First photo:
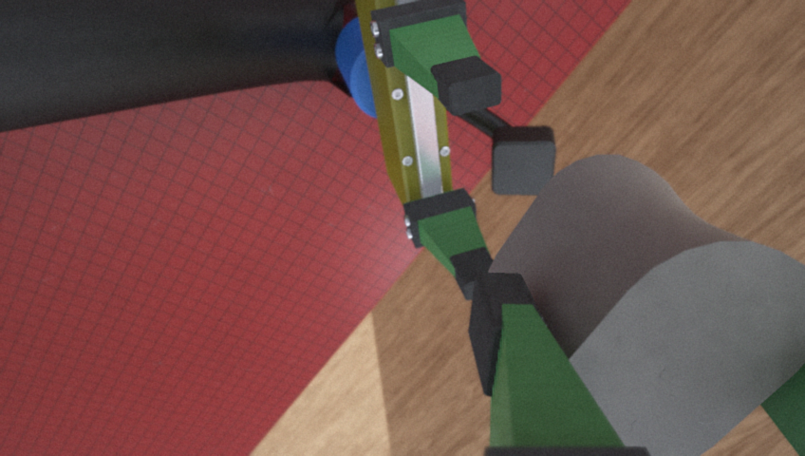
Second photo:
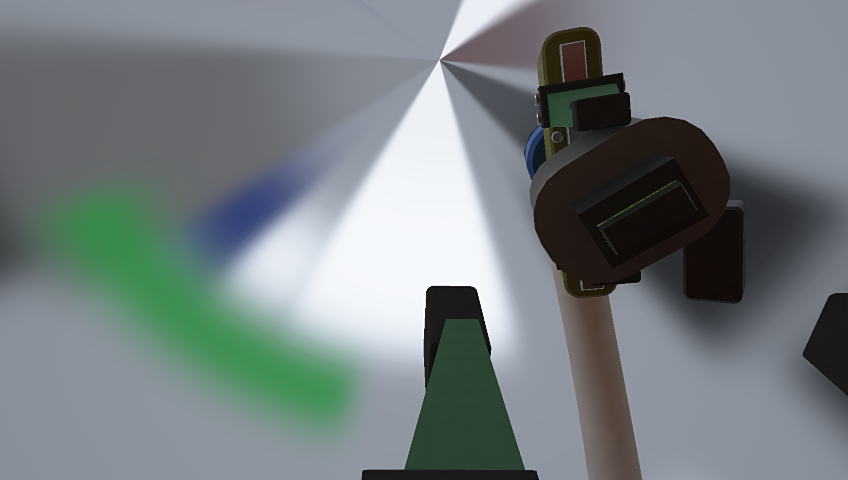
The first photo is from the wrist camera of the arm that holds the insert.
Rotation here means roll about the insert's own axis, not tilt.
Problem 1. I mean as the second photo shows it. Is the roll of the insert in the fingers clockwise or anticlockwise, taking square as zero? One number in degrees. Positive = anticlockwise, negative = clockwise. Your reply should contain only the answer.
26

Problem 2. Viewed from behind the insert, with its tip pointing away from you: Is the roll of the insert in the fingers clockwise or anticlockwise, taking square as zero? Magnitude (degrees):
26° clockwise

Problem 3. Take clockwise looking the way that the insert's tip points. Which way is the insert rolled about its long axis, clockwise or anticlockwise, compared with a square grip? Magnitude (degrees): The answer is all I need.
26° clockwise
